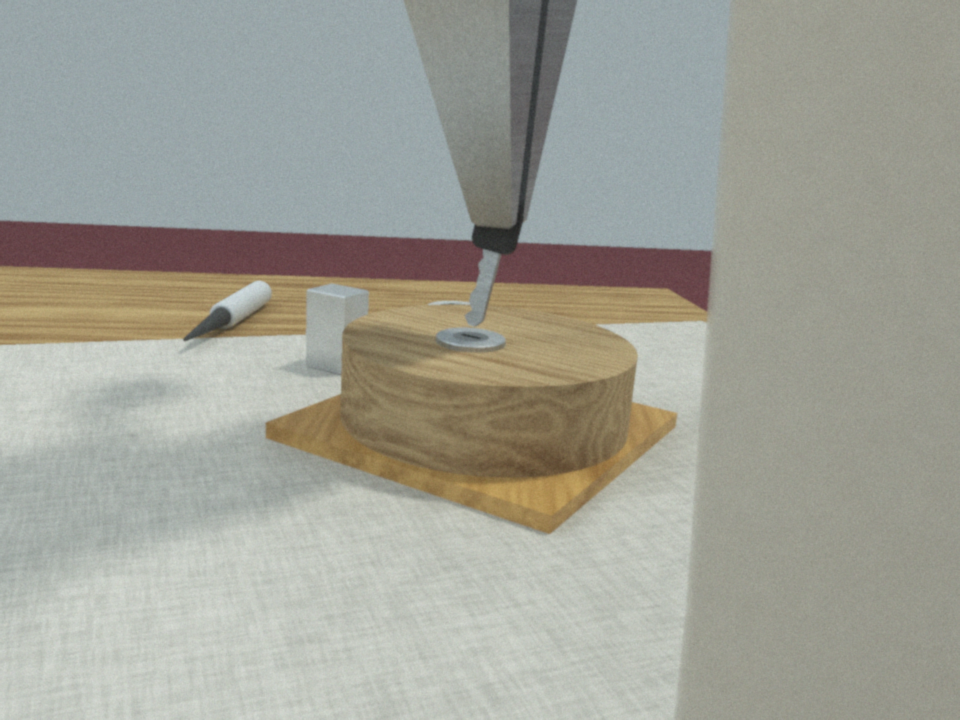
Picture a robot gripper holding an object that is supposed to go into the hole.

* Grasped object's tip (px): (472, 325)
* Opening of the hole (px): (470, 336)
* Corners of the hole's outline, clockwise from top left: (459, 335), (463, 333), (481, 337), (478, 339)
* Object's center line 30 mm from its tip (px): (491, 248)
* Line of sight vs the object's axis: 82°
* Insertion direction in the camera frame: [-0.07, 0.95, 0.29]
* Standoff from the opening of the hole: 4 mm
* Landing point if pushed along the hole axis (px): (471, 335)
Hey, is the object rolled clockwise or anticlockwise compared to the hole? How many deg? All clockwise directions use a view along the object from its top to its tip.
0°
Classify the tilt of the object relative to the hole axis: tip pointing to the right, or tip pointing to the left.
Left
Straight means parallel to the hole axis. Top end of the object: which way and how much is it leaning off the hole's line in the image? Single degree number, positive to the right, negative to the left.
10°
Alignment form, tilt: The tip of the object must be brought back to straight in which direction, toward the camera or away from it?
The tip must be brought back 7° away from the camera.
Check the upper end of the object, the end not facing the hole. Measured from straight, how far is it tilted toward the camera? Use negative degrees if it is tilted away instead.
-7°
